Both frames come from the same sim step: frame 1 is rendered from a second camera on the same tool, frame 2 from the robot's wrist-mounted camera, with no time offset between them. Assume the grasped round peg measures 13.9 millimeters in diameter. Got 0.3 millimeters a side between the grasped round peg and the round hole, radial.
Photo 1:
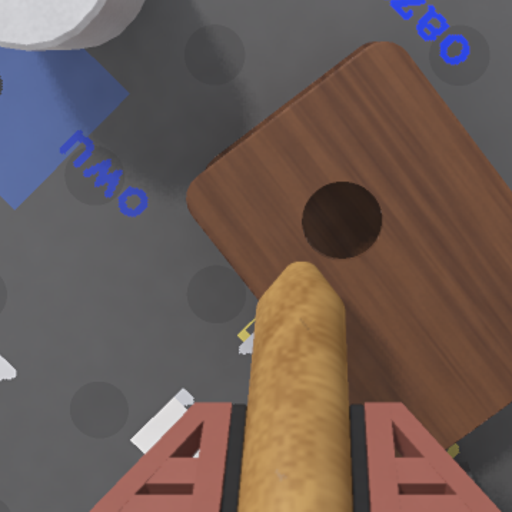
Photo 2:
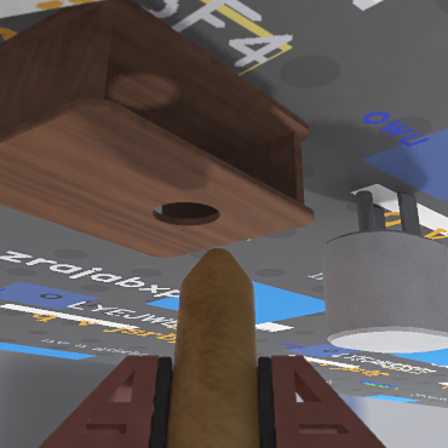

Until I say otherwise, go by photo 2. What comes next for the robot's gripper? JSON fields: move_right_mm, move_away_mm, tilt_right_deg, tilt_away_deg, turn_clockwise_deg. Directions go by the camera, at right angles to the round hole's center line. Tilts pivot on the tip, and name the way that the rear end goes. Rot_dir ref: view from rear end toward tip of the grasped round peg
{"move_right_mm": -6.7, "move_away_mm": 6.5, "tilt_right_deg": 1, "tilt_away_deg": 28, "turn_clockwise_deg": 0}

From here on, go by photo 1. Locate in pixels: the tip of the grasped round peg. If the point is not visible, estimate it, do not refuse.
[301, 274]

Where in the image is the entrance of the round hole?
[342, 221]

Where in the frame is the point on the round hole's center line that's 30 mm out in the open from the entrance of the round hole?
[349, 270]

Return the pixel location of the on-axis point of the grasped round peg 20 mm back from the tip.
[299, 375]

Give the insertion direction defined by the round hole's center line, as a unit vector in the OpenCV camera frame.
[0.00, -0.07, 1.00]

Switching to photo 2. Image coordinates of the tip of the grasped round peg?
[218, 258]

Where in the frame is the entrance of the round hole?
[186, 214]

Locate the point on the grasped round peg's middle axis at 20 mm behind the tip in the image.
[215, 344]

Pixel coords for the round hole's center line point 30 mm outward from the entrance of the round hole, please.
[180, 363]

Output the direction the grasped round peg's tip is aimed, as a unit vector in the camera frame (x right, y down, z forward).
[0.00, -0.53, 0.85]

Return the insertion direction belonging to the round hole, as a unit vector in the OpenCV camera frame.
[0.00, -0.87, 0.50]

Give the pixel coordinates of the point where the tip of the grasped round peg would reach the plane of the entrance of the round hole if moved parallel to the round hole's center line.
[218, 204]

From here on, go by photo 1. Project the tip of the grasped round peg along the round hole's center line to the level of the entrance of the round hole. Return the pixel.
[303, 255]

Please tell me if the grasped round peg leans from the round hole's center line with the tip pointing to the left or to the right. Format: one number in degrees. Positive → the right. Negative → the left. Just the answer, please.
0

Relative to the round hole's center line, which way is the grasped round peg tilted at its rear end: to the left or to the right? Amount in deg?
0°

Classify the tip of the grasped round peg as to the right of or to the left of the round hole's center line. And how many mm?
Left, 7.1 mm

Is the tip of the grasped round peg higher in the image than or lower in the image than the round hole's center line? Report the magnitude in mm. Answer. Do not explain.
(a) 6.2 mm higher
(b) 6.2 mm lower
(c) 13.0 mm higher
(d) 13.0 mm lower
b

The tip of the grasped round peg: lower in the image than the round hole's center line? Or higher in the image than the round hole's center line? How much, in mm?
Lower, 6.2 mm
